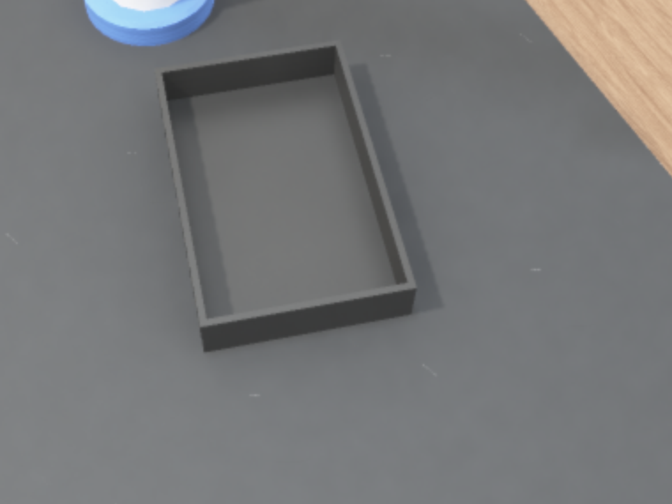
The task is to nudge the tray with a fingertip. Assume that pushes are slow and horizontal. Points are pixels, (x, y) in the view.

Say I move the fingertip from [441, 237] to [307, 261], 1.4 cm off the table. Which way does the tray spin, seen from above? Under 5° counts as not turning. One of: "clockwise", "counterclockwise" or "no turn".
clockwise
